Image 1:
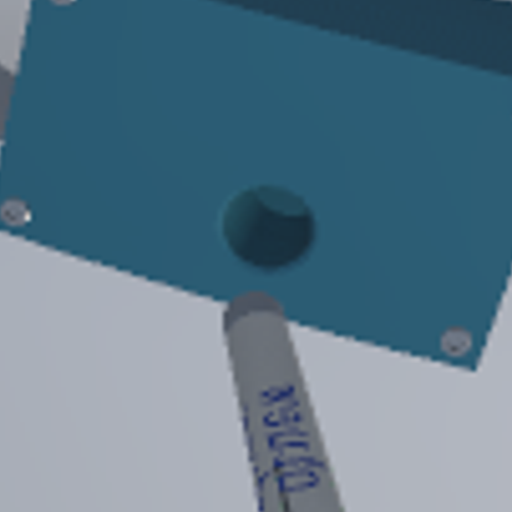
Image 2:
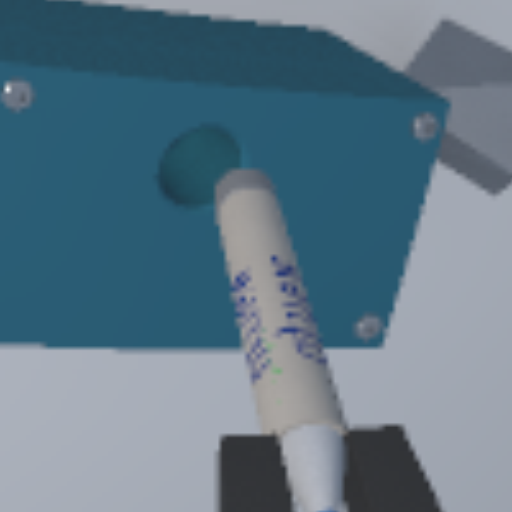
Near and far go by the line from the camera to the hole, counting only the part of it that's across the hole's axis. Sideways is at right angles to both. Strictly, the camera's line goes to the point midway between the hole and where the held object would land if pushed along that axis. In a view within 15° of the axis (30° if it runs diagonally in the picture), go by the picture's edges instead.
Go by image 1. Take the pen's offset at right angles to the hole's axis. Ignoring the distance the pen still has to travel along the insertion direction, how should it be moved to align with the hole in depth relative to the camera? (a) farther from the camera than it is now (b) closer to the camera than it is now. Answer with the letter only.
b
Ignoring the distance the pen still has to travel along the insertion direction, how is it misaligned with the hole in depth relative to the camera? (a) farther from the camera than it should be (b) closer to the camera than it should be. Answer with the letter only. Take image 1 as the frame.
a
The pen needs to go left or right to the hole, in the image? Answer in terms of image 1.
Left
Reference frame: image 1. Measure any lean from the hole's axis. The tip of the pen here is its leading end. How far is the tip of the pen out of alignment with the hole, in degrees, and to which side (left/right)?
16 degrees, left
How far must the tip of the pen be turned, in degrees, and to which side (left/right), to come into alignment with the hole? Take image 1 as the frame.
16 degrees, right
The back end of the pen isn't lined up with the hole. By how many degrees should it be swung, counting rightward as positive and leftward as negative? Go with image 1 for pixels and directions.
-16°
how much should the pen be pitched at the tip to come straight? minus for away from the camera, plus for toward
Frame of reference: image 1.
+7°
